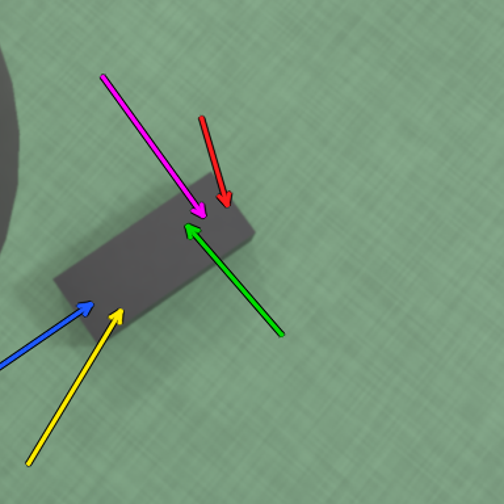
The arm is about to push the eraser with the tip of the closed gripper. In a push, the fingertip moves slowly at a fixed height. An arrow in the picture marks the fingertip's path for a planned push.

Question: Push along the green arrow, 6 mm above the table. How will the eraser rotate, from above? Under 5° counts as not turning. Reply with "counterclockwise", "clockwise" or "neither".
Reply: counterclockwise
